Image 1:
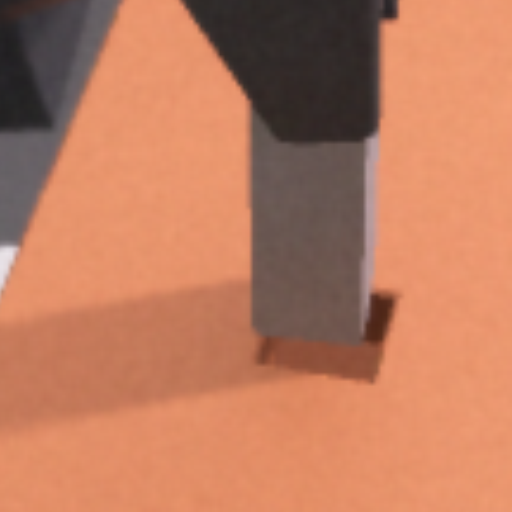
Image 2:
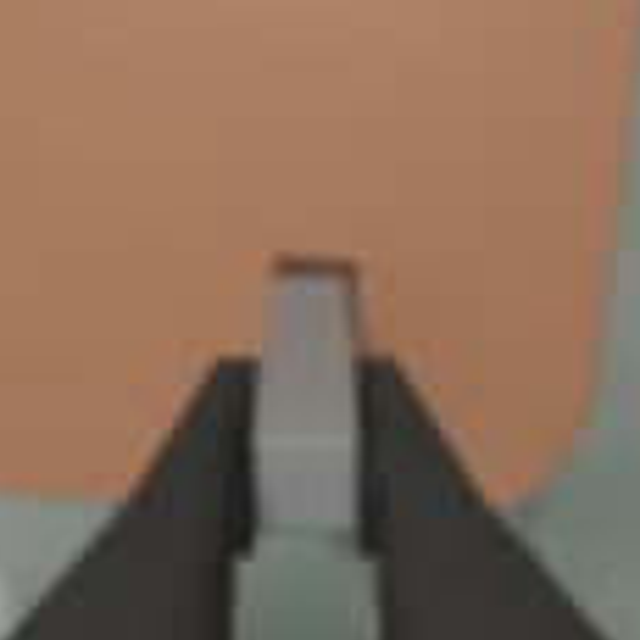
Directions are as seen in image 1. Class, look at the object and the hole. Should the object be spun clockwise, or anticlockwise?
clockwise
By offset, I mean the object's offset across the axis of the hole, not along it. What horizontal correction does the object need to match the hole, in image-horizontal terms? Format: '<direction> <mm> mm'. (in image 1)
right 0.8 mm
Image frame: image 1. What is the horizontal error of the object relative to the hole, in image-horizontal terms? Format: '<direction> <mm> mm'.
left 0.8 mm
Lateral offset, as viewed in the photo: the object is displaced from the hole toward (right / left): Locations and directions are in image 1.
Left
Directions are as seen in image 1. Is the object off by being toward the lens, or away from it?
Away from the lens, 0.8 mm.
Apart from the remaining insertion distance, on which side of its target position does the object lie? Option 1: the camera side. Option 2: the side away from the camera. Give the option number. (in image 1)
2
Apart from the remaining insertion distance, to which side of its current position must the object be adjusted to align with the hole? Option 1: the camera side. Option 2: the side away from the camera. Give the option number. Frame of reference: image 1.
1
